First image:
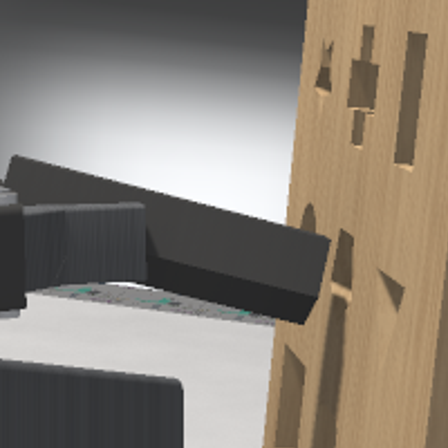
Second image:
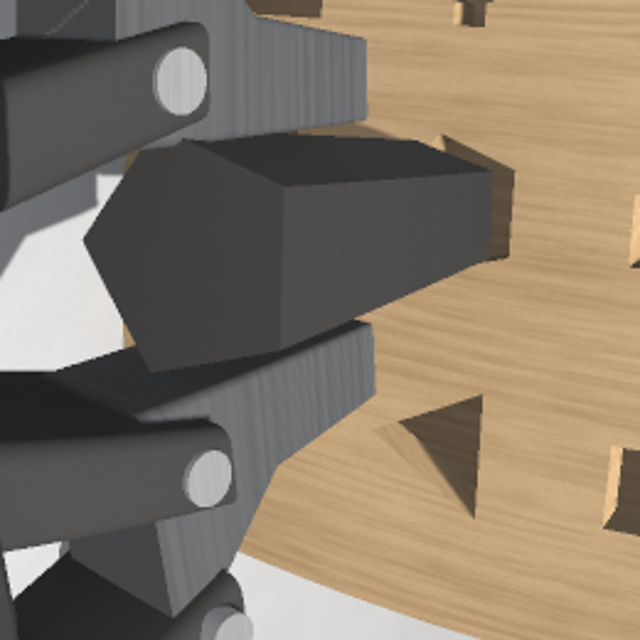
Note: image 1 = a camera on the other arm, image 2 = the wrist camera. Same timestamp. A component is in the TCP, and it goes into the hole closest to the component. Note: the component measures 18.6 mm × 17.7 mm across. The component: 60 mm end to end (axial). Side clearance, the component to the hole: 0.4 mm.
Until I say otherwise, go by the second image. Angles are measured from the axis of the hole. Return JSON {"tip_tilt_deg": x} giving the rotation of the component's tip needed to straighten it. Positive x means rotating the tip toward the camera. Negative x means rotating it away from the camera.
{"tip_tilt_deg": 11}
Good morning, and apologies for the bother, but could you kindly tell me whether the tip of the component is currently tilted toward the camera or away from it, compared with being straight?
Away
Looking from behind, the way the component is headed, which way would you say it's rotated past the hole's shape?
Counterclockwise.
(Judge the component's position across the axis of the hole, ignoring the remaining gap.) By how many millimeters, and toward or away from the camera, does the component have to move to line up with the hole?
1 mm toward the camera.
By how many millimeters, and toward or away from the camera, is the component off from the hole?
1 mm away from the camera.
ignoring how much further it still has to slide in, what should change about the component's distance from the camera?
make it closer
